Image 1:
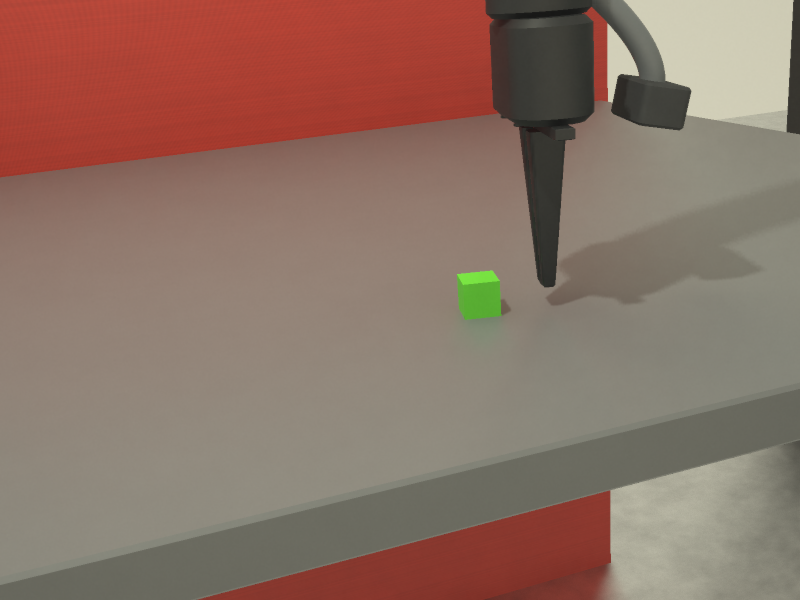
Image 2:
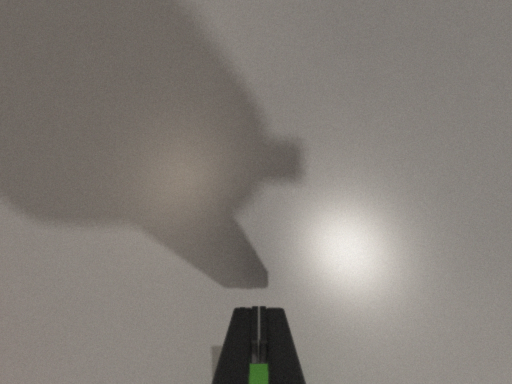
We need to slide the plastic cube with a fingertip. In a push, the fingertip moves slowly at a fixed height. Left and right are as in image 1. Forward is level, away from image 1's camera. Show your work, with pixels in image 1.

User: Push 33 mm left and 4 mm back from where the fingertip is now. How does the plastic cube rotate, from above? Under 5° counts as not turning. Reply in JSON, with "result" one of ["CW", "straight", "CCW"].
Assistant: Center of mass: (478, 294)
Path: (546, 283) to (491, 289)
The line of the push goes through the center of mass.
That leaves almost no lever to turn it.
Answer: {"result": "straight"}
